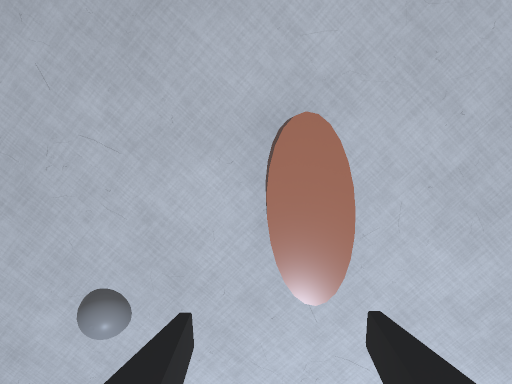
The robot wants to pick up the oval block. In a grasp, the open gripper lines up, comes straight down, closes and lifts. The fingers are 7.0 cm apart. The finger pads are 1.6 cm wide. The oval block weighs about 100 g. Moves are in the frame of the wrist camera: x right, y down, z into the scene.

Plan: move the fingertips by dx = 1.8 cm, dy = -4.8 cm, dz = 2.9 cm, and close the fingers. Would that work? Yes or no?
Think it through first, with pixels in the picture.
Open fingertips: (240, 207) and (379, 205)
Their height above the table: 2.9 cm
Way in: clear.
The fingers overlap it by 0.6 cm from their tips.
Width at the pads: 4.2 cm
Once gripped, the pads press on it head-on.
Weight: about 100 g
Center of mass: (305, 206), 0.3 cm horizontally from the middle of where it's gripped
The pads can hold that.
Answer: Yes
